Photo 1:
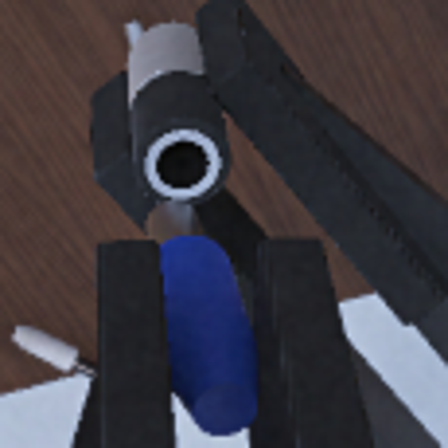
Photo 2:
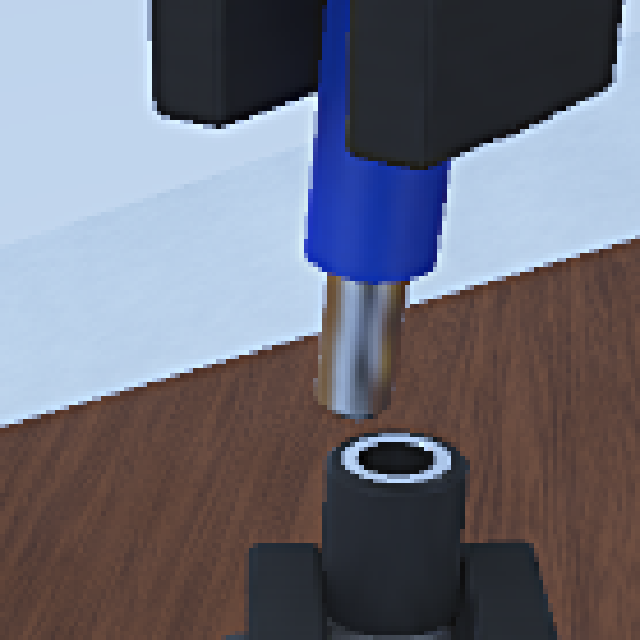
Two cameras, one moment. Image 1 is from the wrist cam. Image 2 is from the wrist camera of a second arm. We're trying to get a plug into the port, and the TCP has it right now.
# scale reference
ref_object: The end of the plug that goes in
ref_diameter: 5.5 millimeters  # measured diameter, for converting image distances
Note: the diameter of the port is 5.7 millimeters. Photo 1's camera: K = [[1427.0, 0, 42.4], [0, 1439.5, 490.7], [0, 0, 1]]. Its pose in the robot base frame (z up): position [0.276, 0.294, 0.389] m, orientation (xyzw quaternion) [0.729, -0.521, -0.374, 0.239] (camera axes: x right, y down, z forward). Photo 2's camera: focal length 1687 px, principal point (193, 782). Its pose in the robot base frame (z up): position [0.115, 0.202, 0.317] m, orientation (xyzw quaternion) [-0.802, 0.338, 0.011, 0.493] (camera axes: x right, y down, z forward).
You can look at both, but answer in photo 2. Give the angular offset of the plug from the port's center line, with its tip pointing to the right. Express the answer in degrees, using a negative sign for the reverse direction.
-4.3
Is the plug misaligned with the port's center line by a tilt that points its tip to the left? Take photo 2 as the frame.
Yes
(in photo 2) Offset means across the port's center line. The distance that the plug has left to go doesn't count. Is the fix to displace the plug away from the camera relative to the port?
Yes
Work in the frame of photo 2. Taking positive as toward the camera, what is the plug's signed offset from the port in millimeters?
+2.3 mm
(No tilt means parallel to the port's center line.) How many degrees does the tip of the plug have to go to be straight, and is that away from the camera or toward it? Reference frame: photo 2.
2.9°, toward the camera
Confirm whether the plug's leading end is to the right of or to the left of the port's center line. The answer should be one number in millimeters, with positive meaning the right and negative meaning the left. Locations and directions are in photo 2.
-3.2
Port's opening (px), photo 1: (182, 164)
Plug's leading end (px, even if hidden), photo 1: (171, 219)
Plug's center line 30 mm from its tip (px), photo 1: (217, 385)
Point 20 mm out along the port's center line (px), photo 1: (194, 262)
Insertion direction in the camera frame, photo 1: [0.02, -0.64, 0.77]
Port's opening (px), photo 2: (396, 459)
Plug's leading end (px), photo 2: (353, 407)
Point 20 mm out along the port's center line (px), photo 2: (410, 179)
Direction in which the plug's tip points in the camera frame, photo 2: [-0.04, 0.77, 0.64]
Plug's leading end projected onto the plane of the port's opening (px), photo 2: (350, 472)
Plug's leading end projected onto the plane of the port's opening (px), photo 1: (168, 196)
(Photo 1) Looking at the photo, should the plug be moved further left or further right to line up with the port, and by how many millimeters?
Further right, 1.8 mm
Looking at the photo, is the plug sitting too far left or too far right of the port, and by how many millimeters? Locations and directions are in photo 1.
Too far left, 1.8 mm
